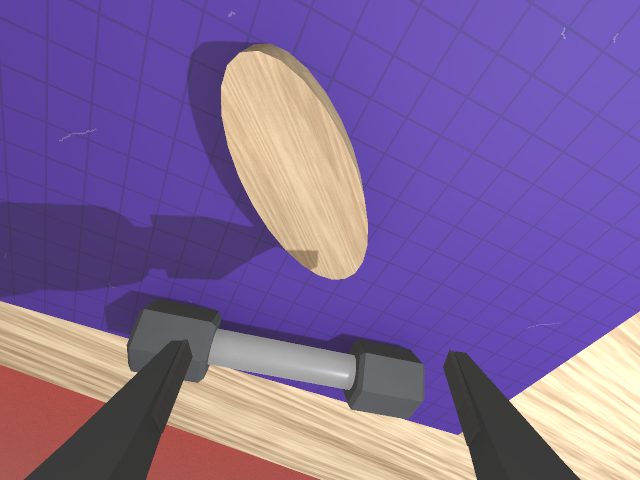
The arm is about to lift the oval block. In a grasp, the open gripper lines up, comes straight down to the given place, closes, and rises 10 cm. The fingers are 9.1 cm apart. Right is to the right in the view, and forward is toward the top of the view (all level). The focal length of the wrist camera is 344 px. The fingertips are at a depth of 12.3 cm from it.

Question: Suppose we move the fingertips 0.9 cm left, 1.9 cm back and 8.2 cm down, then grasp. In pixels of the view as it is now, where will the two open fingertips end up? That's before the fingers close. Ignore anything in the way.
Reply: [228, 251] and [384, 257]

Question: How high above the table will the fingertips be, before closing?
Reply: 1.2 cm

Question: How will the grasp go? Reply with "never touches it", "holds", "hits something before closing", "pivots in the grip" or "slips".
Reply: slips

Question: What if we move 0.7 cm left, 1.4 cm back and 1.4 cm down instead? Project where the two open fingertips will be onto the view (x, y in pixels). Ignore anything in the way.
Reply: [191, 340] and [411, 349]

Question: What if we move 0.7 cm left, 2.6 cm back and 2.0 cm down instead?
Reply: [203, 346] and [406, 355]

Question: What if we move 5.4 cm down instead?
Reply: [227, 256] and [415, 263]

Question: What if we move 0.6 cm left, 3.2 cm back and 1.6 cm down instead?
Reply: [204, 363] and [407, 372]

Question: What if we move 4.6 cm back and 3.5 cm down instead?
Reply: [232, 348] and [408, 355]

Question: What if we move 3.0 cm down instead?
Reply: [214, 289] and [426, 297]

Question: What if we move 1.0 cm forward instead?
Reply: [183, 328] and [451, 339]
